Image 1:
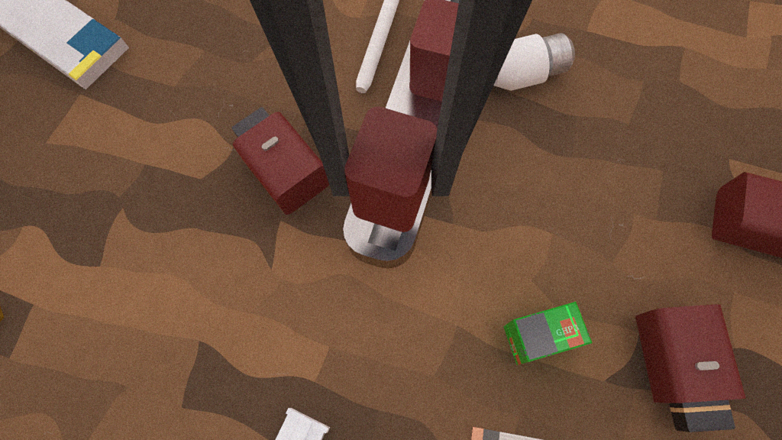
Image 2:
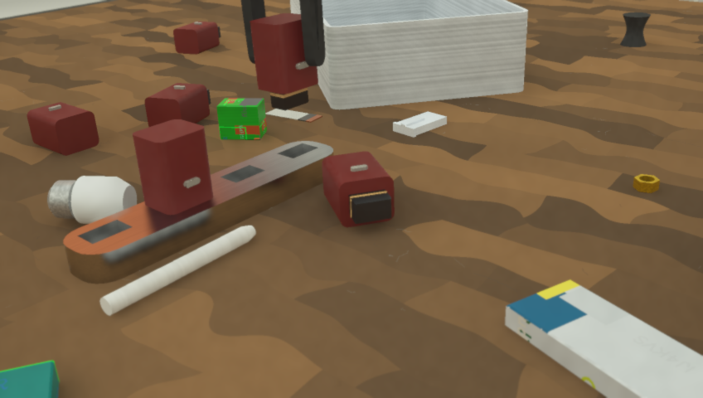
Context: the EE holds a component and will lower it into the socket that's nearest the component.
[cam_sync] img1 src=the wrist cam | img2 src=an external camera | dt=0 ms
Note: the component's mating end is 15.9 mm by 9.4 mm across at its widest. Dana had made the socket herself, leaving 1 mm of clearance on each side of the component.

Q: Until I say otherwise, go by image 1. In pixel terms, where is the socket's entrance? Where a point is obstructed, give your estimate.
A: x=388, y=225

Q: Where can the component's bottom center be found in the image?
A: x=391, y=202

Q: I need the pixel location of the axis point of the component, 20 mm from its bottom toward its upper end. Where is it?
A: x=391, y=180

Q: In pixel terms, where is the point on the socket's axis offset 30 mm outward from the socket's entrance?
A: x=385, y=198

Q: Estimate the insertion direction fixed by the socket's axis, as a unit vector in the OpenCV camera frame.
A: [0.02, 0.32, 0.95]

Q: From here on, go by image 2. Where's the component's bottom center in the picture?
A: x=290, y=105

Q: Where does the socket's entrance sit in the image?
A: x=297, y=150

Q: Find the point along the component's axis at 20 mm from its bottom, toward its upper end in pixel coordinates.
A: x=286, y=64

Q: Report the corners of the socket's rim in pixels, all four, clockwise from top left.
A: x=276, y=153, x=302, y=143, x=318, y=147, x=293, y=158

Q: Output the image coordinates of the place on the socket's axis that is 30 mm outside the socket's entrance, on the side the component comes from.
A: x=293, y=92

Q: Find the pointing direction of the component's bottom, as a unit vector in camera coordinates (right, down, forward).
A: [0.06, 0.91, 0.41]

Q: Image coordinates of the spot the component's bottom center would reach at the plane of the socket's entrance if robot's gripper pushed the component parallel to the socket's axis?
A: x=294, y=150

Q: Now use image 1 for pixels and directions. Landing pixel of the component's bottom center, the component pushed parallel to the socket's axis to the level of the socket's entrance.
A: x=392, y=224

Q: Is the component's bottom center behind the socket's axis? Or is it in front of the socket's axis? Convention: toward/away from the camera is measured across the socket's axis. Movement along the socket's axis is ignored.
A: Behind

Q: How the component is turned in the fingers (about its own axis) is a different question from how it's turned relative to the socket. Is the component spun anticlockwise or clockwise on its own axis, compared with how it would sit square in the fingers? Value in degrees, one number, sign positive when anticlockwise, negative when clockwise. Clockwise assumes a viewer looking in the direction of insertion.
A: -19

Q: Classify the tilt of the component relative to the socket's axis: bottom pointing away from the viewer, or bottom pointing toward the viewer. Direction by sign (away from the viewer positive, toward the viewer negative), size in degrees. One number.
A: 0
